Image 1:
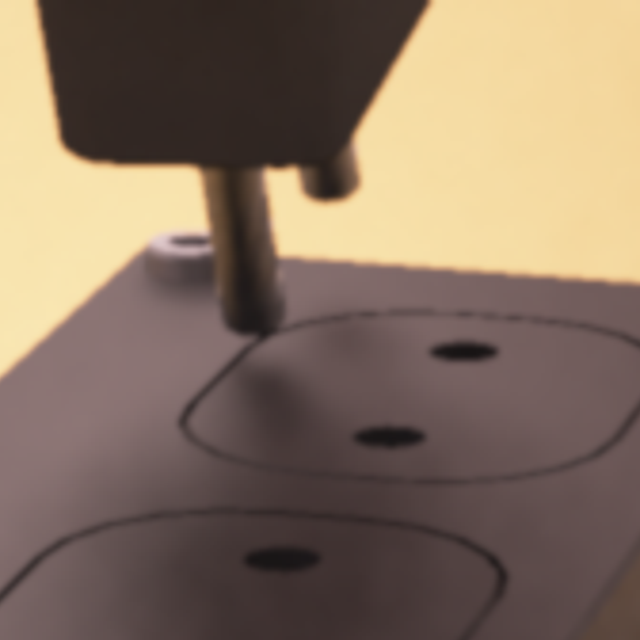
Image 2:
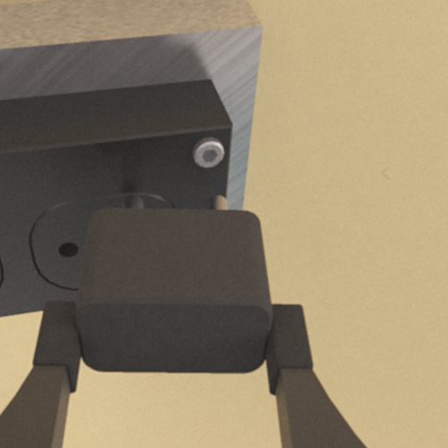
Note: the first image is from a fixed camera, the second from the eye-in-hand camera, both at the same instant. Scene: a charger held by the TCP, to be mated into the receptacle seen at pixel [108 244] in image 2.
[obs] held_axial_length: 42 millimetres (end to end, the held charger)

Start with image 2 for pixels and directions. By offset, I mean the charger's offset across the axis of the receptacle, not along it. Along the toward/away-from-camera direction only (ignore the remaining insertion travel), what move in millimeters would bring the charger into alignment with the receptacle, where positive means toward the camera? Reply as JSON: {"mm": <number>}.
{"mm": -10.9}
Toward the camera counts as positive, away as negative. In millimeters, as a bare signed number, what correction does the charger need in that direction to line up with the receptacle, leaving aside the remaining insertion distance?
-10.9
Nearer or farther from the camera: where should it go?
farther
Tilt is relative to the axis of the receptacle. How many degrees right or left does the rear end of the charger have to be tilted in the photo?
12° right.
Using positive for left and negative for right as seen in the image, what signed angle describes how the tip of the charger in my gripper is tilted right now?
-12°
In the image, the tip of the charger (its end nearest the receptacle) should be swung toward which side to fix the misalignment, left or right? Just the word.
left
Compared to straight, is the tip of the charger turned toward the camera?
No
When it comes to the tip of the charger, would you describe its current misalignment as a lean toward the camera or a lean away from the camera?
Away
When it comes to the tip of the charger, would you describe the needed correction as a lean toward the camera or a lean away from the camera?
Toward
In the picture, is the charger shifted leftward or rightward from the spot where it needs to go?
It's shifted rightward.
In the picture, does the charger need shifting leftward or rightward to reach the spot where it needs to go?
It needs shifting leftward.
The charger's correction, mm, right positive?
-17.7 mm
